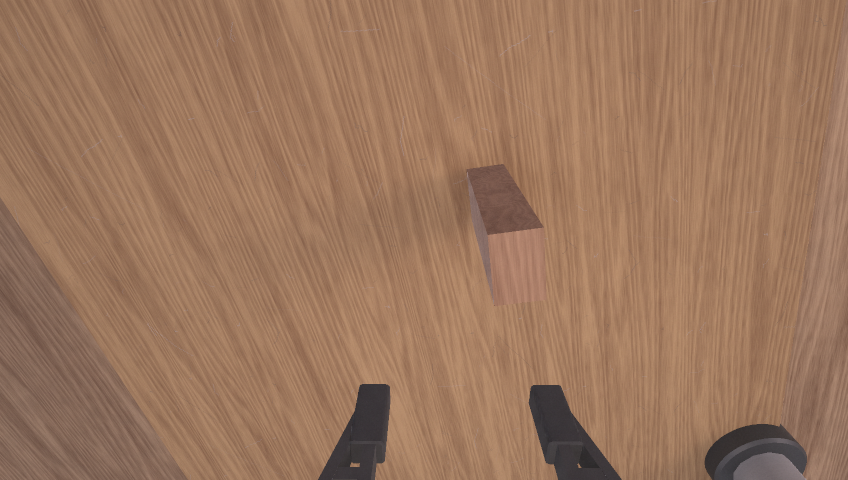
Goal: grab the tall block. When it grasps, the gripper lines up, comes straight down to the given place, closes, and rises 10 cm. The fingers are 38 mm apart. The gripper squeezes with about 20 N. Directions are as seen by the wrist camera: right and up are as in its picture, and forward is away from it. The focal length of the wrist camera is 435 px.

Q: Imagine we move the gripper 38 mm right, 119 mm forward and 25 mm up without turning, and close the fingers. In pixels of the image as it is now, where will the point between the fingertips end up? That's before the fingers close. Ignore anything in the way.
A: (510, 270)

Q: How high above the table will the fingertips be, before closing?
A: 113 mm

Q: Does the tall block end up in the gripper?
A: Yes.

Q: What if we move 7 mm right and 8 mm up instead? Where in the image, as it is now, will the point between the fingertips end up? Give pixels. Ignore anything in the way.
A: (484, 364)

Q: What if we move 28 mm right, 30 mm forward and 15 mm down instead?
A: (534, 406)

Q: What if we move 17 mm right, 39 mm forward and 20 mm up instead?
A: (498, 300)

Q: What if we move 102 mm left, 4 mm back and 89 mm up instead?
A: (74, 60)

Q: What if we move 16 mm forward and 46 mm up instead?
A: (455, 228)

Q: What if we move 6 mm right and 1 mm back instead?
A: (484, 395)

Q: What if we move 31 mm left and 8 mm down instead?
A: (344, 424)
